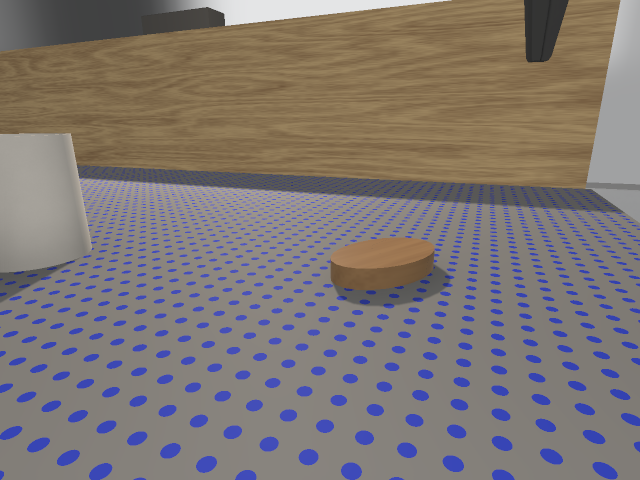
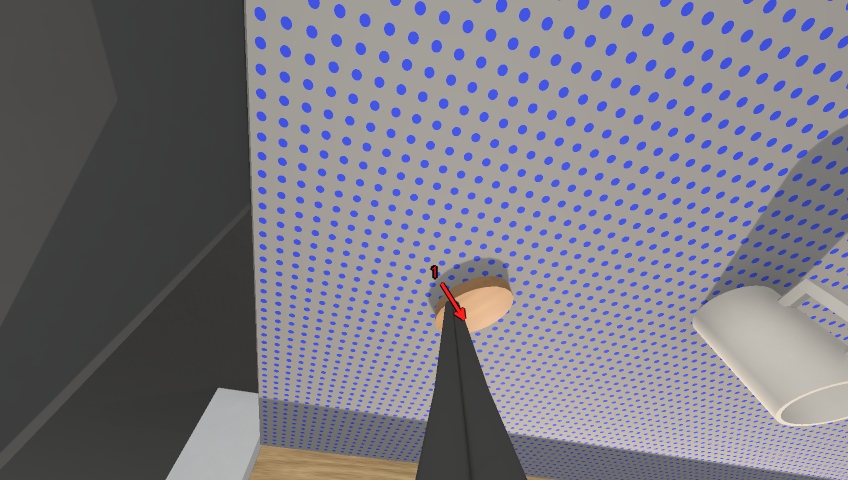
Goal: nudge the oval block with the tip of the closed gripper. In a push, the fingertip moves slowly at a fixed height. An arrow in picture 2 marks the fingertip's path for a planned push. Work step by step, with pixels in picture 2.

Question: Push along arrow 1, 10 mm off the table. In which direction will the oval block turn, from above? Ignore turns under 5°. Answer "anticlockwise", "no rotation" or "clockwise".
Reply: Center of mass: (472, 306)
Path: (442, 284) to (463, 318)
Looking along the push, its line passes 13 mm right of the center of mass.
Pushing on the right turns it counterclockwise.
Answer: anticlockwise
